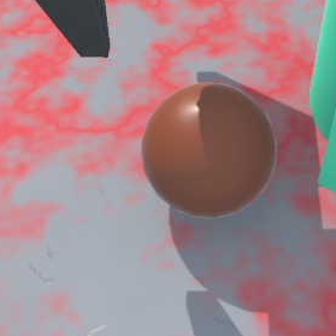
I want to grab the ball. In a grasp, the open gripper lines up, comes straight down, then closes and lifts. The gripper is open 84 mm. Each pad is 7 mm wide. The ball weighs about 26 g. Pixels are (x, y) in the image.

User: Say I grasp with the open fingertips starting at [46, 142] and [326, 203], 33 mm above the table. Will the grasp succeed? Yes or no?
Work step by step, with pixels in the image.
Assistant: Way in: clear.
The fingers overlap it by 6 mm from their tips.
They meet a corner or a slope.
That's too steep for friction to hold.
Answer: No
